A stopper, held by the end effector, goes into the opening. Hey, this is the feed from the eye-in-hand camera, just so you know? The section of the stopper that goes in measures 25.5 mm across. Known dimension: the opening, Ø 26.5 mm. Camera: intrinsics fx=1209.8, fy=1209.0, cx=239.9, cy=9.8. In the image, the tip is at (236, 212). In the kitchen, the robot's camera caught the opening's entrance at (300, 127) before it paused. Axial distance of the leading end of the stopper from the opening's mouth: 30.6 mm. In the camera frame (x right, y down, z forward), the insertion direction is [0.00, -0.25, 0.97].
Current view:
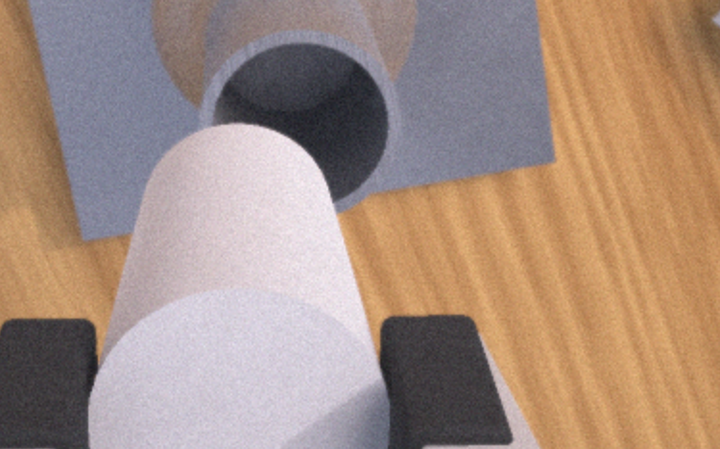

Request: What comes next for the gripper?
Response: Shift the stopper 0.0095 m to the right. Then push it straight in.
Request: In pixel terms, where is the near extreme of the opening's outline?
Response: (294, 43)
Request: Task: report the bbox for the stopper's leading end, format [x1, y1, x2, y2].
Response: [142, 123, 331, 298]
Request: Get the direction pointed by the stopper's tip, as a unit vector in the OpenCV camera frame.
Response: [-0.01, -0.25, 0.97]
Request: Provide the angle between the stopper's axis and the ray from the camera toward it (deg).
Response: 24°
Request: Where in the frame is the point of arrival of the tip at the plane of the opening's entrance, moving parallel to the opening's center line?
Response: (236, 129)
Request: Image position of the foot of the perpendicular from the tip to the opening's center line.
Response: (312, 210)
